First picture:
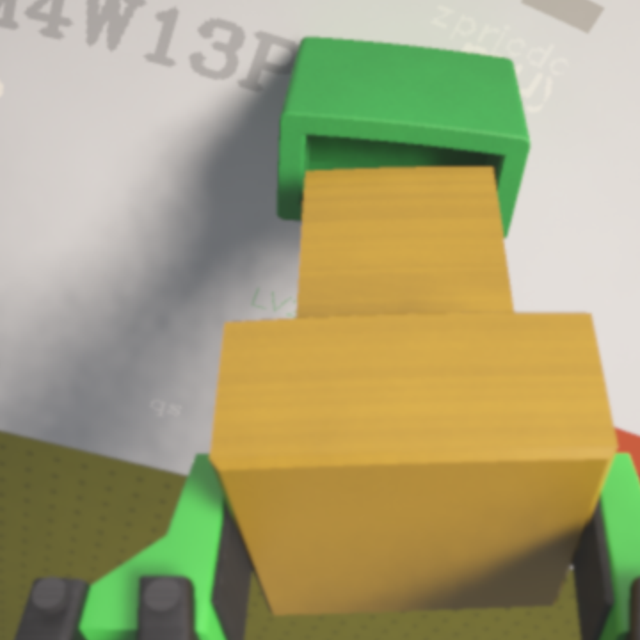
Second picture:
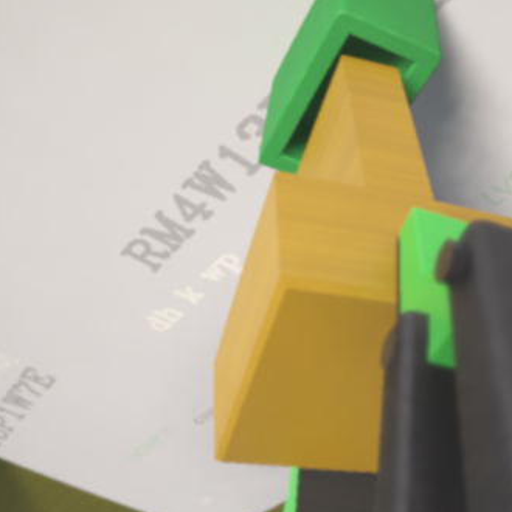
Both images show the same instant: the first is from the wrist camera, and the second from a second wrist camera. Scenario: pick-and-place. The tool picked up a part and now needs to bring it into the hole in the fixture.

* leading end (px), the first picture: (399, 193)
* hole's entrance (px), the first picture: (399, 178)
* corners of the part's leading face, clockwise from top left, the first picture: (305, 171), (492, 167), (488, 216), (311, 220)
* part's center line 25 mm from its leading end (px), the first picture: (403, 290)
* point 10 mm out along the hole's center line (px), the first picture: (398, 208)
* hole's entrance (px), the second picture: (344, 111)
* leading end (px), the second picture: (344, 124)
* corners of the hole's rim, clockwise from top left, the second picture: (350, 36), (413, 64), (339, 177), (282, 156)
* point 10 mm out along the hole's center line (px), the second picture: (343, 137)
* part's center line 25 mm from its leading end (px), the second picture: (356, 198)
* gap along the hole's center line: 5 mm
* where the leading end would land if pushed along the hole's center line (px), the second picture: (344, 111)
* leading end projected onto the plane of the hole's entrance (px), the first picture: (399, 178)
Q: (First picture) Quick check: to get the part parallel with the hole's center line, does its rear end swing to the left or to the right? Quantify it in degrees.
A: 2° left
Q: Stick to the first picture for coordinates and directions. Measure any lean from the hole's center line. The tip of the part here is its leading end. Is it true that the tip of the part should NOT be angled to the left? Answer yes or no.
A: yes
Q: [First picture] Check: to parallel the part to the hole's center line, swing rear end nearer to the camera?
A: yes
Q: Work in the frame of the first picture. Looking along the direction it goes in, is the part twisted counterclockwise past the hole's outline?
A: Yes.
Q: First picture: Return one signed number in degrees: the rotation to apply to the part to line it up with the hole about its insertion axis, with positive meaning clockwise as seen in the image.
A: 7
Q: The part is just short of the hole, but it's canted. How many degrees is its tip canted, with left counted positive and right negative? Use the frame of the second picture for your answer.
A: +7°
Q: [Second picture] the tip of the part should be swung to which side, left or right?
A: right
